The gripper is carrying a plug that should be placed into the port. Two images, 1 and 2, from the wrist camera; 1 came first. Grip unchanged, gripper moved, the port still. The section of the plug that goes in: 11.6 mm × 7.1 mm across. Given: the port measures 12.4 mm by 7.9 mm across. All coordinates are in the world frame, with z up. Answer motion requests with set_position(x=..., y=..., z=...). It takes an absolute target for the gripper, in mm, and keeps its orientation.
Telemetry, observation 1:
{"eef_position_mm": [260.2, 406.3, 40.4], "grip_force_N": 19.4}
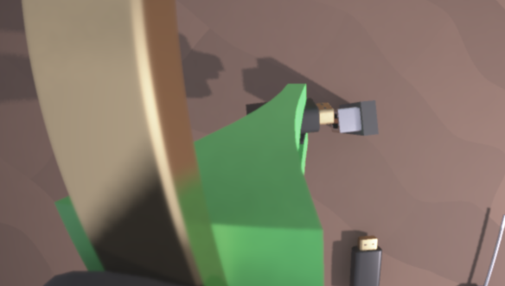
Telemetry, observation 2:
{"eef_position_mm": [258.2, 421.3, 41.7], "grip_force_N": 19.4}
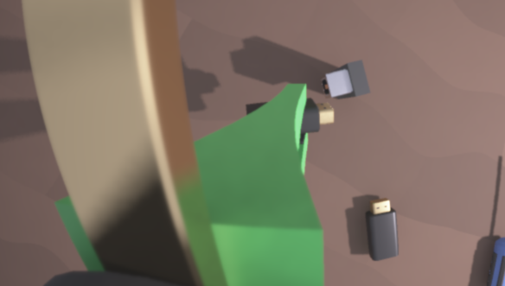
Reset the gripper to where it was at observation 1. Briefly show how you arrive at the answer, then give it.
Now at [258.2, 421.3, 41.7]
Move by [2.0, -15.0, -1.3]
x: 258.2 + 2.0 = 260.2
y: 421.3 - 15.0 = 406.3
z: 41.7 - 1.3 = 40.4
Answer: set_position(x=260.2, y=406.3, z=40.4)
